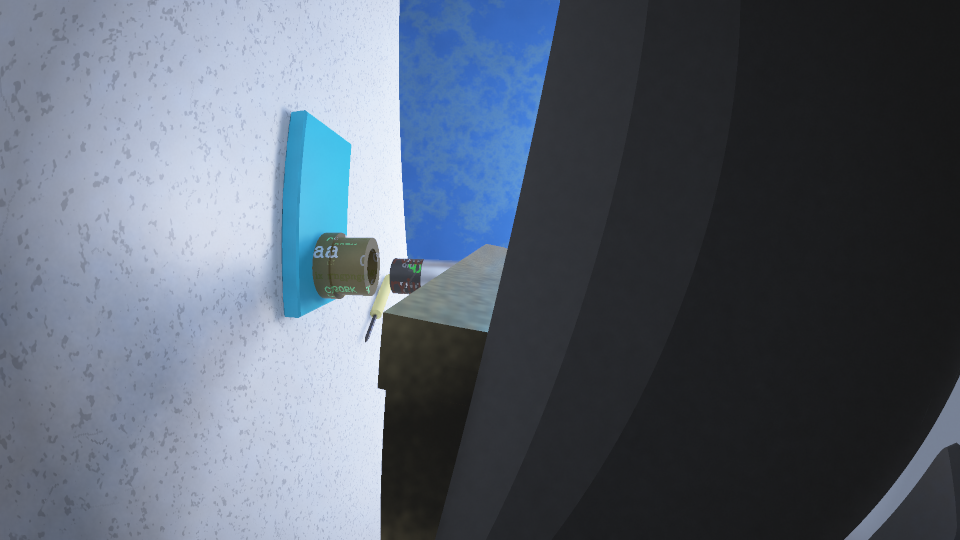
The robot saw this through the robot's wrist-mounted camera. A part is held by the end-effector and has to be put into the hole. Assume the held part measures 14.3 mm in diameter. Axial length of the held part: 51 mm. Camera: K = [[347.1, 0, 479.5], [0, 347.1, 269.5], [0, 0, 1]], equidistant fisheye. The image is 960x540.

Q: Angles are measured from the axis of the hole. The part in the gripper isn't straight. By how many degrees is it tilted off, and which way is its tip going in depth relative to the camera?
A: 3°, tip away from the camera

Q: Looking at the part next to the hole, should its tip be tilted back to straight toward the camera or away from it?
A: Its tip should be tilted back toward the camera.

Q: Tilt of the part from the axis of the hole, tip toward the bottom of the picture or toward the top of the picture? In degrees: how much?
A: 1° up

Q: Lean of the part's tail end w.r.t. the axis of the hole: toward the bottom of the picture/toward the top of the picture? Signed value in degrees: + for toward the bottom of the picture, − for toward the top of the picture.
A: 1

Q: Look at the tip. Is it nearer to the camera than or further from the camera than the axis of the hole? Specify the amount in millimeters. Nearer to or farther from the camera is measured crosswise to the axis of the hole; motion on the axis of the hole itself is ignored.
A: 7.3 mm nearer

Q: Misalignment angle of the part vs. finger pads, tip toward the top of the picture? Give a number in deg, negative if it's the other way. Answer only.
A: -10

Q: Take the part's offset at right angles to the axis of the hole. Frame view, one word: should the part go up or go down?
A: up

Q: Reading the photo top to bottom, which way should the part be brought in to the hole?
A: Toward the top

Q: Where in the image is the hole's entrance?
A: [372, 266]

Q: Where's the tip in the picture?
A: [393, 275]

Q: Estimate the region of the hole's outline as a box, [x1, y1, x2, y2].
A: [367, 248, 377, 285]

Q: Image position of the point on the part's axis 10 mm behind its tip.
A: [417, 276]

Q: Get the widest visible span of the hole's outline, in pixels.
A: 37

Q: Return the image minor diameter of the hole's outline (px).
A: 10

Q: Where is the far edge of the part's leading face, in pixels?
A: [398, 275]

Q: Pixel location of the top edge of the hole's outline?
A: [373, 248]

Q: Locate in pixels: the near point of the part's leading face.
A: [388, 275]

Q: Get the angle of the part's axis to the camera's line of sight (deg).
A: 74

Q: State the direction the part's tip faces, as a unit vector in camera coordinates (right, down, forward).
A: [-1.00, -0.04, 0.03]

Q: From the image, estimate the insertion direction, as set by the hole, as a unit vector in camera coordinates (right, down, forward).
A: [-1.00, -0.03, -0.03]

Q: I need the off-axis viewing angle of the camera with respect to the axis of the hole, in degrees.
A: 74

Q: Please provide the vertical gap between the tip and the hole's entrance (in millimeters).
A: 11.2

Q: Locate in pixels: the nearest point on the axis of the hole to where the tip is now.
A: [397, 267]

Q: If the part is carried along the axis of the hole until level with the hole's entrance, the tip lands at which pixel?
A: [367, 274]
